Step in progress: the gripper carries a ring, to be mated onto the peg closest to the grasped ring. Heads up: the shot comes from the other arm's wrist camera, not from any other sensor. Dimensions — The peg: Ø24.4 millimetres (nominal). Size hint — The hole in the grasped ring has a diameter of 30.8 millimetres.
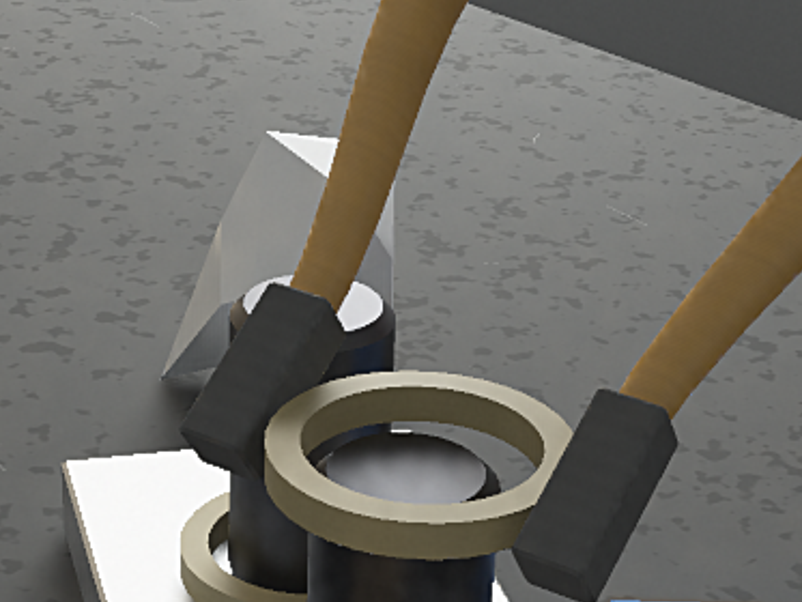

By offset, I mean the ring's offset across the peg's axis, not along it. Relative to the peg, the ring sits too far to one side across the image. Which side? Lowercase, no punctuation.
right
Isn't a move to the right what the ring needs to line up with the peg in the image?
No
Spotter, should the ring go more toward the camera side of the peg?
No
